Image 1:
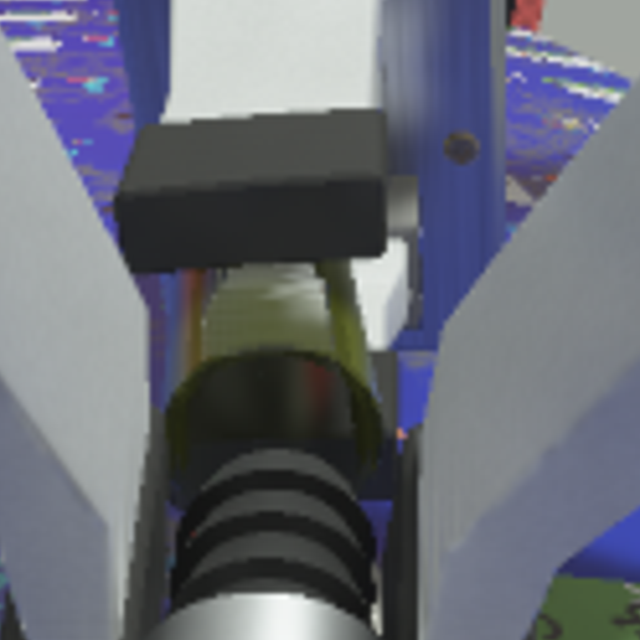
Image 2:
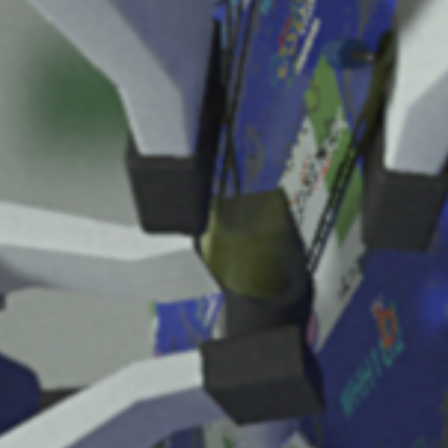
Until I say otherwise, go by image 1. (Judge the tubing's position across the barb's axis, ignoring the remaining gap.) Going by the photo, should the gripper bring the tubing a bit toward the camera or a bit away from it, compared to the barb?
A bit away from the camera, 2 mm.
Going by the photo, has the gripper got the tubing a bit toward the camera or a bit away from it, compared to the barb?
A bit toward the camera, 2 mm.
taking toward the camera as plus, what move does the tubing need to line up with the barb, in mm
-2 mm
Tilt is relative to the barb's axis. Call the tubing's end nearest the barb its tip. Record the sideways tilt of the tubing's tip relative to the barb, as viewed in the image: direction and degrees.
Right, 3.9°
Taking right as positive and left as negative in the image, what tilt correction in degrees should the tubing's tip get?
-3.9°
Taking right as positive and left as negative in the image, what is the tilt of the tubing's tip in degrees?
3.9°
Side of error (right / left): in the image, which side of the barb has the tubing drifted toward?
Left
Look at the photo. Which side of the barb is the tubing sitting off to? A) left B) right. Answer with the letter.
A
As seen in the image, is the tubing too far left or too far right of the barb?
Too far left
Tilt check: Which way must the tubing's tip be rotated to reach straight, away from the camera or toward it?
The tip must be rotated 6.3° away from the camera.
